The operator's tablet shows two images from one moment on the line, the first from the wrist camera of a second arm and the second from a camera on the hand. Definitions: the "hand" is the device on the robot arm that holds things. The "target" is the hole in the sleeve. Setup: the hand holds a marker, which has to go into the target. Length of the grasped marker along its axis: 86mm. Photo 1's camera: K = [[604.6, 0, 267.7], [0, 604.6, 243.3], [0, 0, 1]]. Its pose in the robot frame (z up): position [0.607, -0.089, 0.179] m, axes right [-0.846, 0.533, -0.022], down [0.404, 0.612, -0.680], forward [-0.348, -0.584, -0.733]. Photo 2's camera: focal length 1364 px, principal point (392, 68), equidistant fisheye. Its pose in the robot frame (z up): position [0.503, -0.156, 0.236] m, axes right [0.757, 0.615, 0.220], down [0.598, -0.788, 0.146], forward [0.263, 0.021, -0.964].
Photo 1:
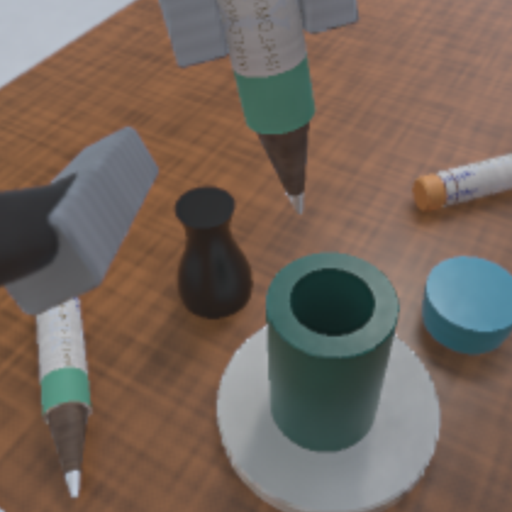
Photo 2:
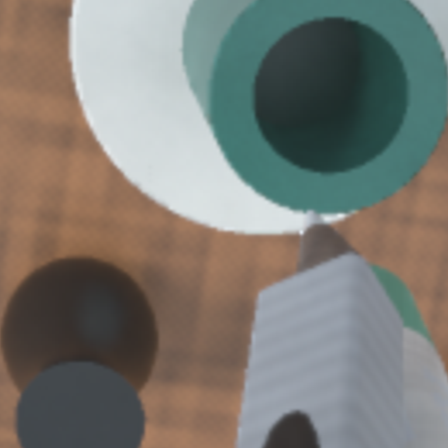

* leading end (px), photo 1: (299, 212)
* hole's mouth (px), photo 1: (332, 300)
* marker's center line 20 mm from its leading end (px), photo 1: (285, 140)
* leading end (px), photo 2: (311, 216)
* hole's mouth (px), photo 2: (331, 96)
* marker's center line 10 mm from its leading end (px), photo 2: (323, 253)
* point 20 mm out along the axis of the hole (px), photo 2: (360, 123)
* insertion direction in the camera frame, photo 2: [-0.22, -0.15, 0.96]
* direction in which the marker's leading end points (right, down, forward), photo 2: [-0.19, -0.32, 0.93]
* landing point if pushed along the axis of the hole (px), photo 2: (285, 176)
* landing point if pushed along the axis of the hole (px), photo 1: (298, 271)
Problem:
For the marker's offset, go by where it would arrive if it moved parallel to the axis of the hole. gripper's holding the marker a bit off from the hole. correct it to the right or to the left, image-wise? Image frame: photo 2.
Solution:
to the right
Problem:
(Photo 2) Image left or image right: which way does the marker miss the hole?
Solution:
Image left
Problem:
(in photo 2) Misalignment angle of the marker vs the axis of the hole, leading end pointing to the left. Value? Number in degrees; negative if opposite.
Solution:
-1
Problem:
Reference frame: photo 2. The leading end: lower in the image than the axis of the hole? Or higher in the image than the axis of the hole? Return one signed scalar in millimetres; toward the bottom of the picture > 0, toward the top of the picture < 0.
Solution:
10.7
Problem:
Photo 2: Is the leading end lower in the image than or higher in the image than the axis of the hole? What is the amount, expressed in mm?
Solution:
lower, 10.7 mm
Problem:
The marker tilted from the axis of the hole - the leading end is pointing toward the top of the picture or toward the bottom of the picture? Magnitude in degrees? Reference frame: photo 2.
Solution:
up, 10°
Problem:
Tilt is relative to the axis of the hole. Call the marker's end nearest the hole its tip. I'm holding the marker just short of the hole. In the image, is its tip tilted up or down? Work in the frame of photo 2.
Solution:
Up
